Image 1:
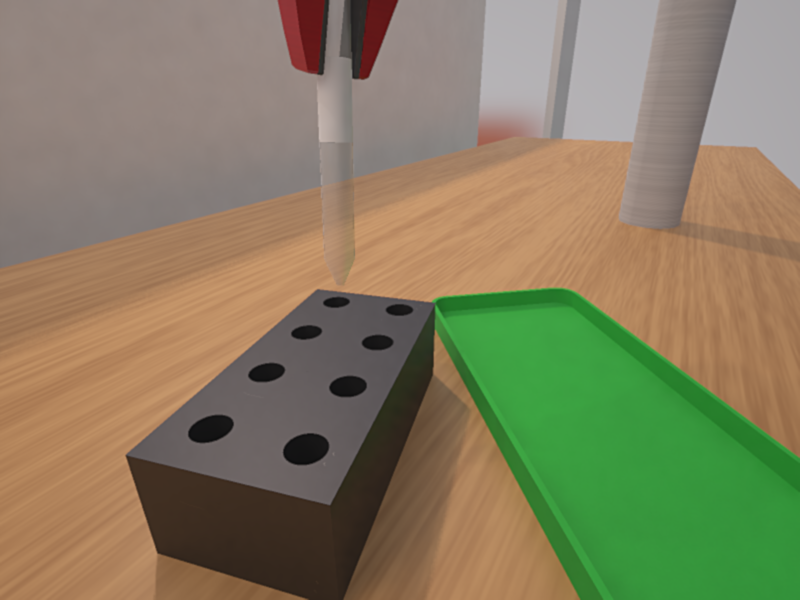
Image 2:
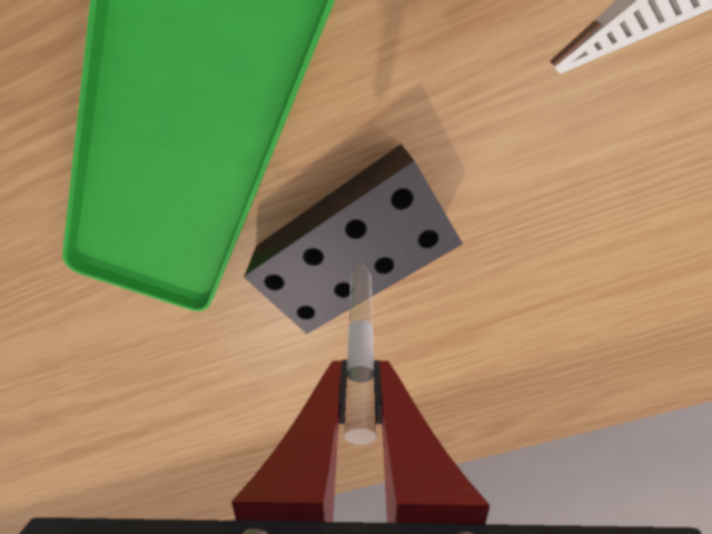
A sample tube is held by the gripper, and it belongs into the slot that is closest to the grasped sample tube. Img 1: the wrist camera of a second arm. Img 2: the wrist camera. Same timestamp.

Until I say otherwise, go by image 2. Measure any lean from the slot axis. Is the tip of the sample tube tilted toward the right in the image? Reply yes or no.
yes
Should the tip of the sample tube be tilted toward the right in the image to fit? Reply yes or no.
no
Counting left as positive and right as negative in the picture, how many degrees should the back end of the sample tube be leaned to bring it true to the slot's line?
-5°
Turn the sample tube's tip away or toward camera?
away
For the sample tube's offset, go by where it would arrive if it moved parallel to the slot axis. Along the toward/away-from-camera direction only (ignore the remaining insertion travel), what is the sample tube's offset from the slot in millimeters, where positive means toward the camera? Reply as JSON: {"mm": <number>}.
{"mm": -0.8}
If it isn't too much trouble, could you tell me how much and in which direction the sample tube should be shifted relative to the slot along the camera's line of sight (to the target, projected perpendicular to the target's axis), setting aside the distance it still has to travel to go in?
0.8 mm toward the camera
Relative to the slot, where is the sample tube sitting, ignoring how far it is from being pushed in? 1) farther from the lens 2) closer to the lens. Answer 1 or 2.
1
